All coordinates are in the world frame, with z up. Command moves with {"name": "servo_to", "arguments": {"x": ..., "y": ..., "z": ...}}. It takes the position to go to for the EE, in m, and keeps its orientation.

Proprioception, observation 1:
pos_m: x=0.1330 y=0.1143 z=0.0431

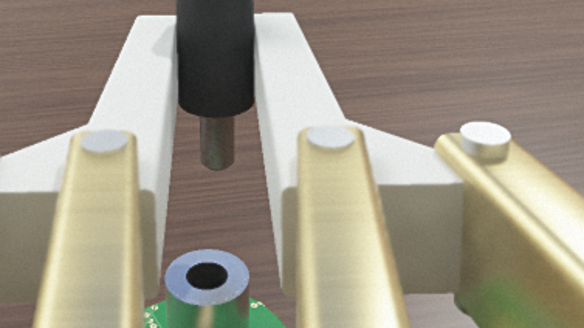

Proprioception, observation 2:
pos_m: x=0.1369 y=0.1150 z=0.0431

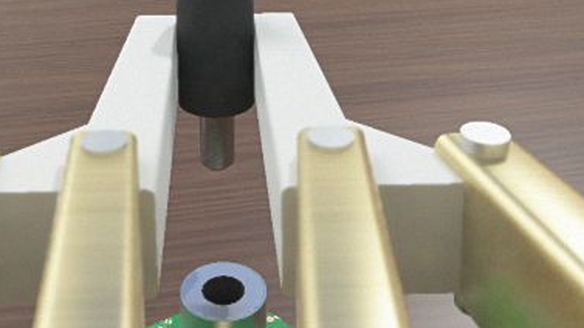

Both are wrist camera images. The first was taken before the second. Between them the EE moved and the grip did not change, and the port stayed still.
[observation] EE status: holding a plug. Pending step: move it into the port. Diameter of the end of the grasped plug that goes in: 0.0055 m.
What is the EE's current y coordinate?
0.1150 m
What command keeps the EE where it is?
{"name": "servo_to", "arguments": {"x": 0.1369, "y": 0.1150, "z": 0.0431}}
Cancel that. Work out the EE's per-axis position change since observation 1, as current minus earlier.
x=0.0039 y=0.0007 z=0.0000
